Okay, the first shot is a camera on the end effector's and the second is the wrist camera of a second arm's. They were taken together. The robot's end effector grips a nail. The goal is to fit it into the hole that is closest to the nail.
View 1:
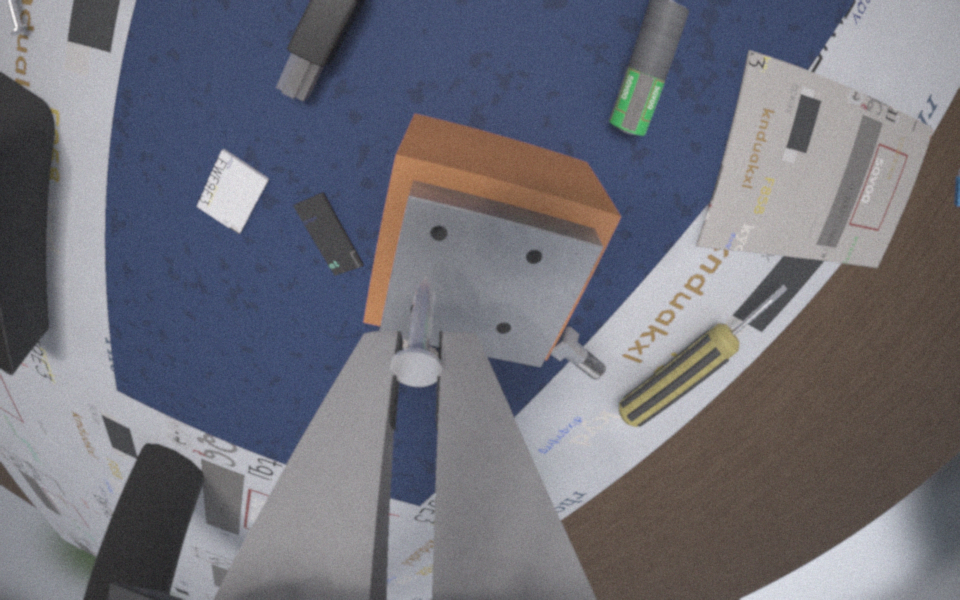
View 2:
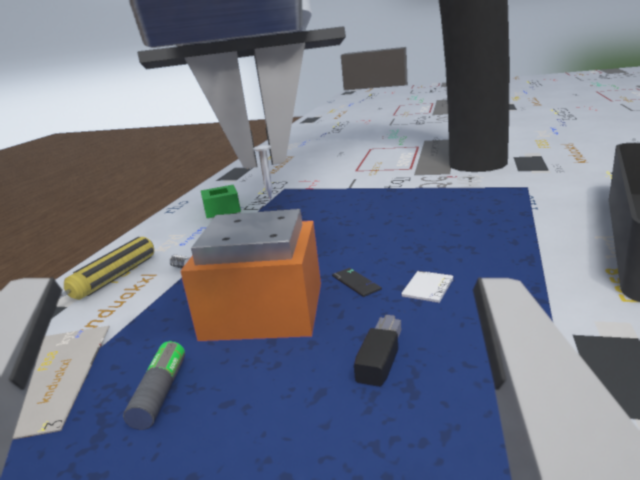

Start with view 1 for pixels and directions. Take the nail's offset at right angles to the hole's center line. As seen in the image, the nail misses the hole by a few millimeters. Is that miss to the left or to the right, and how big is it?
To the left, 2 mm
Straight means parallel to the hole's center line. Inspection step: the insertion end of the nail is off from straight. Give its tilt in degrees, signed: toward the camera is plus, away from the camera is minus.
2°
